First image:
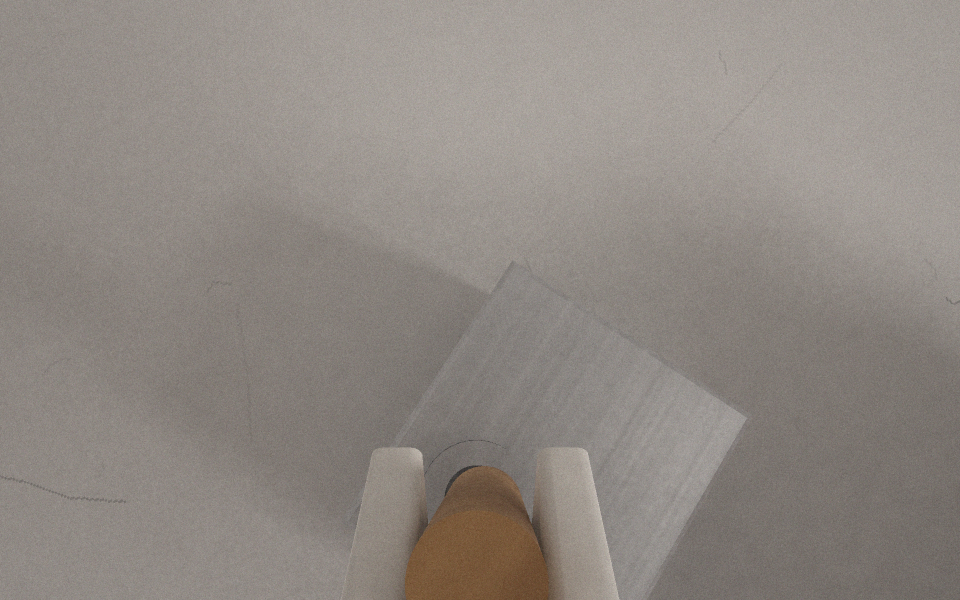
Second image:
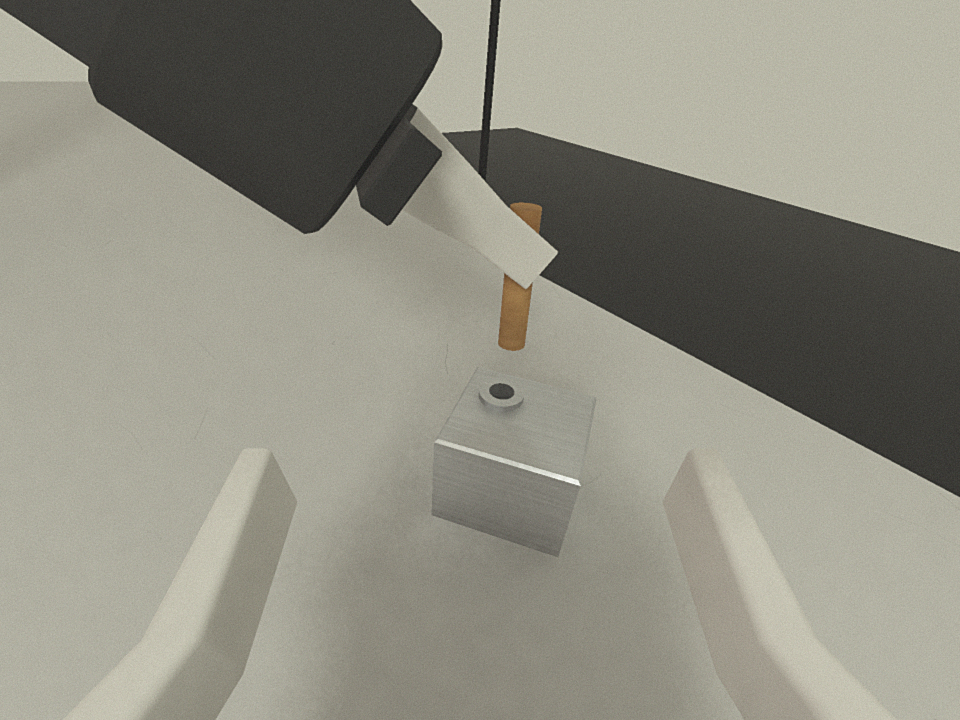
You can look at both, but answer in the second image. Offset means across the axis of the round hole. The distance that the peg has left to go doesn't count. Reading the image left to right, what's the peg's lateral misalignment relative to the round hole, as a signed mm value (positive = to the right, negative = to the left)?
+1.1 mm
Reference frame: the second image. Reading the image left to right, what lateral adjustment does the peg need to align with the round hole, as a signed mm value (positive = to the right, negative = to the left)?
-1.1 mm
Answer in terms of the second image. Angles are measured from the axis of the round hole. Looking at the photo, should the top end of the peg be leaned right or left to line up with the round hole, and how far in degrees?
Right, 2°
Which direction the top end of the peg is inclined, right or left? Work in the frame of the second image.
It is inclined to the left.
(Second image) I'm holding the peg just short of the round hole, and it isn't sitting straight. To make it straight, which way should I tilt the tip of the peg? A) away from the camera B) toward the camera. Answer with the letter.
A
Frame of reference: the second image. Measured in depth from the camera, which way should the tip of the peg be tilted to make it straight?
Away from the camera
